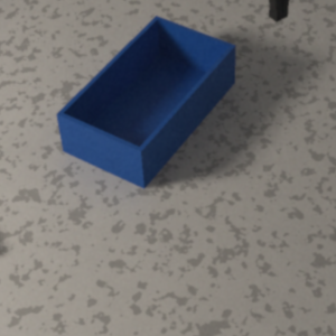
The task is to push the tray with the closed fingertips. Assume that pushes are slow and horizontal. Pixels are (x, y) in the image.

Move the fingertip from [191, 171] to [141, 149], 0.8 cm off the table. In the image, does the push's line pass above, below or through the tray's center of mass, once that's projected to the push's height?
Below it

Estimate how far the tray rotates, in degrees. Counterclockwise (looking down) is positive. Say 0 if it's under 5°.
-17
